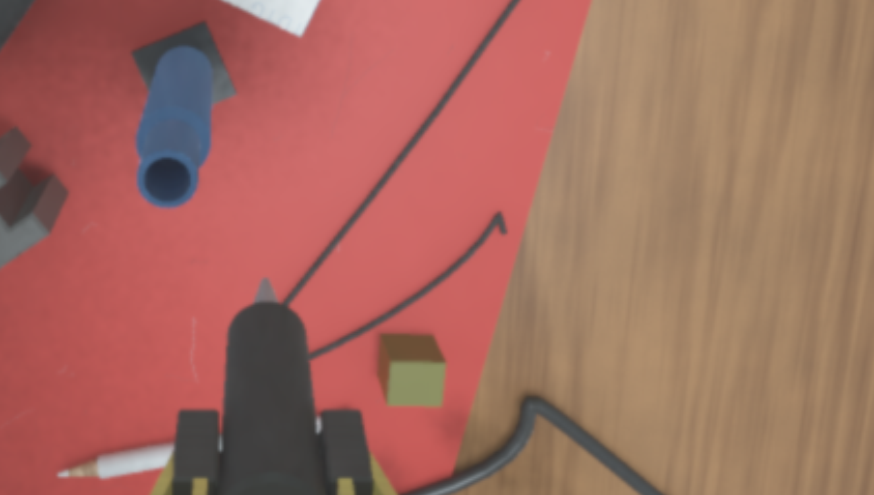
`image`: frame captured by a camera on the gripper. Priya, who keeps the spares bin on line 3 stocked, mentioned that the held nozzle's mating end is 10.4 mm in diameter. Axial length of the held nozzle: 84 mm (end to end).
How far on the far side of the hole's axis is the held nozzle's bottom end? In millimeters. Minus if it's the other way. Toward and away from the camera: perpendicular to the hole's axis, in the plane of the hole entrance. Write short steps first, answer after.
Tip at (265, 281), hole at (167, 179)
Gap along the axis ≈ 8.7 mm
Pushed straight in, it lands at (263, 265)
Its miss has a component of 86.2 px farther from the camera
Scale that way ≈ 3.79 px/mm
Offset = 86.2 / 3.79 = 22.7 mm
Answer: +22.7

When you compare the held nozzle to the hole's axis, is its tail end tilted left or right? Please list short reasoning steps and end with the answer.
Tip at (265, 281)
50 mm back along its center line: (268, 399)
If it were straight, that would be at (279, 401)
The difference has a component of 11.1 px left
At about 5.36 px/mm, that's 11.1 / 5.36 = 2.1 mm
Its tail end leans asin(2.1 / 50) = 2° that way, so its tip points right
Answer: Left

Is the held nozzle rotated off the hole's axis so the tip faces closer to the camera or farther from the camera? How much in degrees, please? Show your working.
If it were straight, the held nozzle would be seen about 26° from end-on
It's seen about 25° from end-on
Its tail end leans 26 - 25 = 1° closer to the camera, so its tip points farther from the camera
Answer: Farther, 1 degree
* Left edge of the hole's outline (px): (143, 179)
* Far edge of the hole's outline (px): (167, 202)
